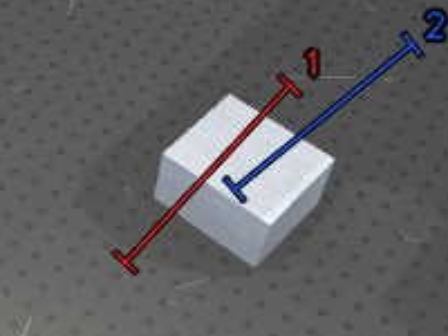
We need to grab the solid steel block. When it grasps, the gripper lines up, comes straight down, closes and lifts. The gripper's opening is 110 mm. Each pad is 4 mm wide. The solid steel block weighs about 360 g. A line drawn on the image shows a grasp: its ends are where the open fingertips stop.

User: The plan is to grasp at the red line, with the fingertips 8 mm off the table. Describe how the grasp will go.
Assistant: It's held firmly, and lifts cleanly.
